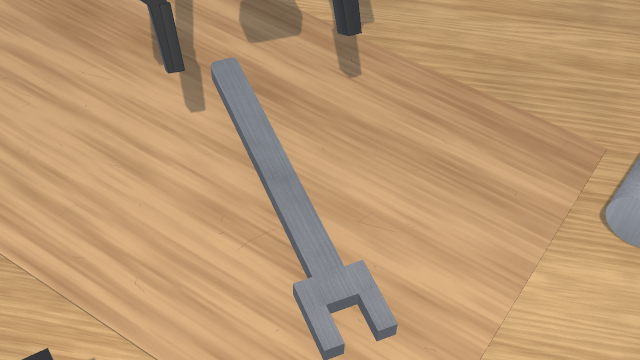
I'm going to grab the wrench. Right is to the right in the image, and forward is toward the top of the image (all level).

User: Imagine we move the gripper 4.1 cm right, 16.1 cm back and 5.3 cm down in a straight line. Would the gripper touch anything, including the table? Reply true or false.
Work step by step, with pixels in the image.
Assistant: Path of the gripper's tip: (264, 51) to (336, 350)
Height above the table: 7.6 cm to 2.3 cm
Nothing is in the way.
Answer: false
